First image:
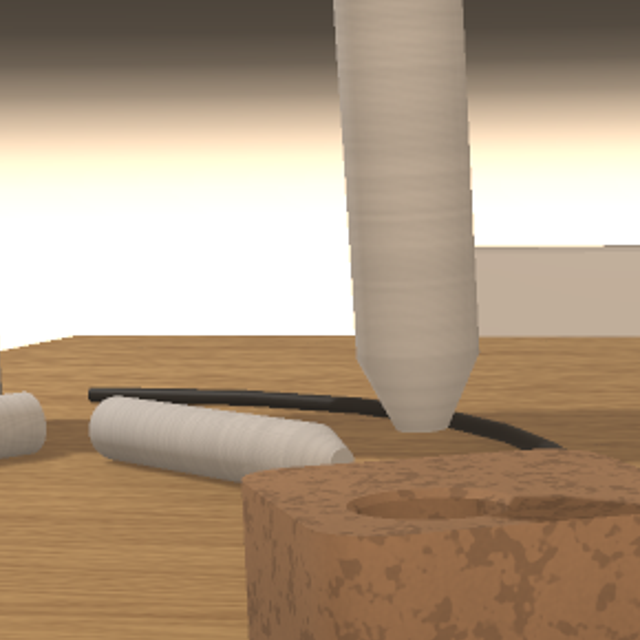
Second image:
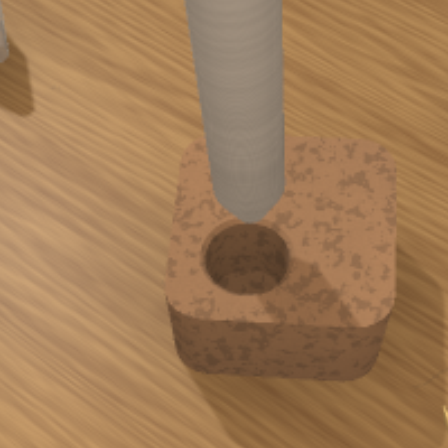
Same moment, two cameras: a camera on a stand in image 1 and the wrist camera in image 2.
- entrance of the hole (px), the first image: x=434, y=503
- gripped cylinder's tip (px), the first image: x=422, y=427
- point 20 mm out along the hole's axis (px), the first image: x=430, y=344
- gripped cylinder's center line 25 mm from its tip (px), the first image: x=411, y=231
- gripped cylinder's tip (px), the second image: x=251, y=211
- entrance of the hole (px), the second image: x=247, y=255
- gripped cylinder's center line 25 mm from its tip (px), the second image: x=244, y=133
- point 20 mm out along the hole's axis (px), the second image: x=246, y=199
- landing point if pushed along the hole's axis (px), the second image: x=251, y=235
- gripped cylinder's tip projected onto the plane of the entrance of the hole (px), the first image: x=424, y=495
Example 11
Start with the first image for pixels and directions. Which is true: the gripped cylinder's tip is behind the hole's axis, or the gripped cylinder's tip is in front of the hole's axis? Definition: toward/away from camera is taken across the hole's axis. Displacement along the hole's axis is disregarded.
behind
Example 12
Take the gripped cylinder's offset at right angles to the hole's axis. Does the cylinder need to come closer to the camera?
Yes.
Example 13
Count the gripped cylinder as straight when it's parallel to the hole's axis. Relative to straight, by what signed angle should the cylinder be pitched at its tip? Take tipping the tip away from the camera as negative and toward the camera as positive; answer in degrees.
+3°
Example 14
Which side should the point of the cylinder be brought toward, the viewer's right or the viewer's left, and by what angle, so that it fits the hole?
The viewer's left, 2°
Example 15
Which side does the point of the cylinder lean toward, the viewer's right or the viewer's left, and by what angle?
The viewer's right, 2°
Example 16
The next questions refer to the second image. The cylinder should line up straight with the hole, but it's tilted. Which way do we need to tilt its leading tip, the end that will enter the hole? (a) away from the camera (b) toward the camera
b
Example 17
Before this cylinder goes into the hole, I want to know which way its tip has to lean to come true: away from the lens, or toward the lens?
Toward the lens
